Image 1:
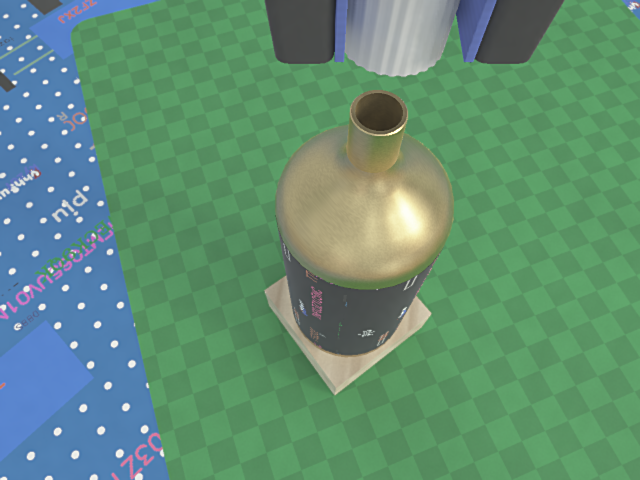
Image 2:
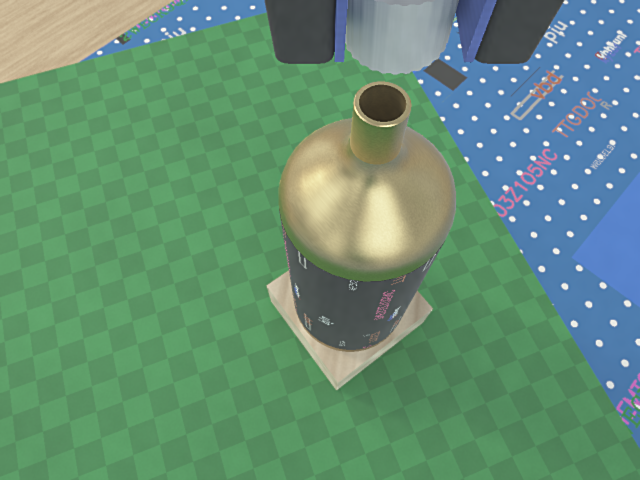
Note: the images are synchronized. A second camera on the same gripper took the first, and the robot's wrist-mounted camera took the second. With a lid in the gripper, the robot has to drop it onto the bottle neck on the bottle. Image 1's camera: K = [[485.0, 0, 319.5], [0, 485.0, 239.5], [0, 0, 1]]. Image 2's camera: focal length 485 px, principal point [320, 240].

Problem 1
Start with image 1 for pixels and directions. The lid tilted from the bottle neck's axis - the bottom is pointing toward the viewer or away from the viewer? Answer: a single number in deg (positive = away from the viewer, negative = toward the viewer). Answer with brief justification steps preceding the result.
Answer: If it were straight, the lid would be seen about 48° from end-on
It's seen about 52° from end-on
Its back end leans 52 - 48 = 4° away from the viewer, so its bottom points toward the viewer
Answer: -4
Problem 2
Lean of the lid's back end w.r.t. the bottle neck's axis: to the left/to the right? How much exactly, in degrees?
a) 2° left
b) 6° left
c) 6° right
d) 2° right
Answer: d
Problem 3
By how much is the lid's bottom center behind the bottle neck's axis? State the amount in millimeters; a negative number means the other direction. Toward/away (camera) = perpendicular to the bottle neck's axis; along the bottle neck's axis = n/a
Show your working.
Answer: Image 1: bottom at [390, 38], bottle neck at [379, 111]
Image 2: bottom at [395, 31], bottle neck at [382, 102]
Let g be the gap along the axis, d the offset away from image 1's camera, and s the offset to the right in image 1
s ≈ -0.1 mm
In image 1 it looks 10.8 mm out along the axis: 0.64 g + 0.77 d = 10.8
In image 2 it looks 10.6 mm out along the axis: 0.66 g - 0.75 d = 10.6
Solving: g = 16.5 mm, d = 0.3 mm
Answer: 0.3
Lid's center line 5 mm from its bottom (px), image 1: [397, 9]
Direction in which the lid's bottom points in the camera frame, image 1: [-0.05, 0.48, 0.87]
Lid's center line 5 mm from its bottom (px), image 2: [398, 5]
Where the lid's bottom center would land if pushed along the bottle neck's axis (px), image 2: [382, 103]
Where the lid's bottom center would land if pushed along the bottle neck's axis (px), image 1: [378, 110]
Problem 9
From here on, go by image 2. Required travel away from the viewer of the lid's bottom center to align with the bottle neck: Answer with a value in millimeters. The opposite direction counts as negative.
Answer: 0.2
